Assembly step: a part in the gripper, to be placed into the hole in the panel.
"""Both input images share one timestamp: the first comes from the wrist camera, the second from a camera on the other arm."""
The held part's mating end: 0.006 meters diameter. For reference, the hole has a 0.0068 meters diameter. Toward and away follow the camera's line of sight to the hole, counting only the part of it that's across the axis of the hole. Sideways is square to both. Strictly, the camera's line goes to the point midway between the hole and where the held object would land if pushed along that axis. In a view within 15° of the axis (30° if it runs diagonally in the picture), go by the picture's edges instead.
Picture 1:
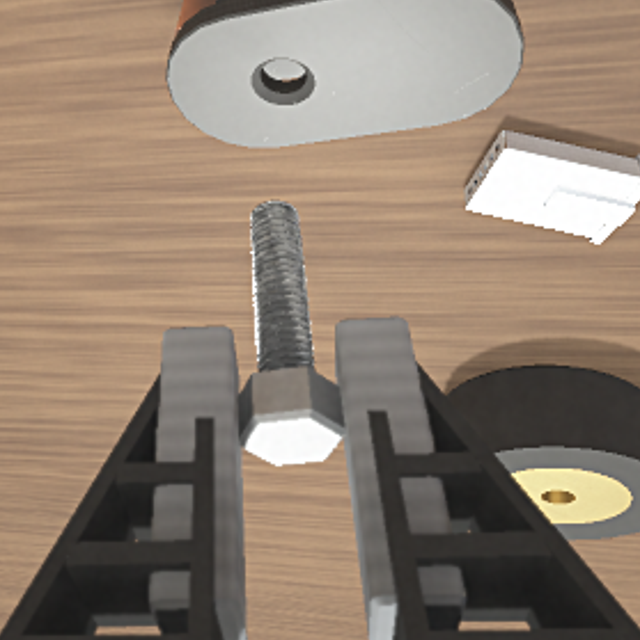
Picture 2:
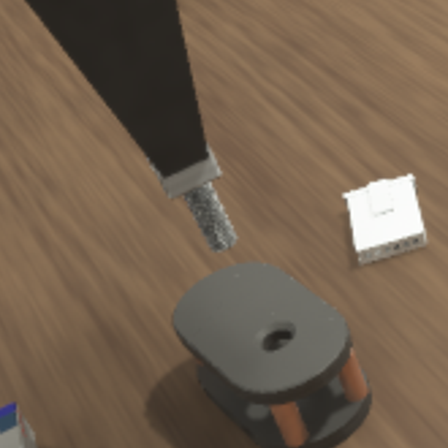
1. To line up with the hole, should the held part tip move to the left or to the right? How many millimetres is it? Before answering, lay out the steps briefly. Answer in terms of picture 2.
Leading end at [224, 244], hole at [275, 336]
Gap along the axis ≈ 26.7 mm
Pushed straight in, it lands at [264, 338]
Its miss has a component of 11.0 px to the left
Scale that way ≈ 4.83 px/mm
Offset = 11.0 / 4.83 = 2.3 mm
Final answer: 2.3 mm right
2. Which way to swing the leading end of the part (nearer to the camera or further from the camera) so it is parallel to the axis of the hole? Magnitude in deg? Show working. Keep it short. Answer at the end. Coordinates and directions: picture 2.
If it were straight, the part would be seen about 56° from end-on
It's seen about 64° from end-on
Its rear end leans 64 - 56 = 8° further from the camera, so its leading end points nearer to the camera
Final answer: 8° further
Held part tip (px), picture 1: [274, 215]
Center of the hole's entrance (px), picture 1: [282, 82]
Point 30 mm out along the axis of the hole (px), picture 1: [265, 248]
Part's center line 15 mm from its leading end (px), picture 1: [282, 320]
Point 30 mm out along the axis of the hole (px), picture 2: [230, 229]
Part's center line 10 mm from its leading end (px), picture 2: [204, 204]
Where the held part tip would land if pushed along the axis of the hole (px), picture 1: [288, 71]
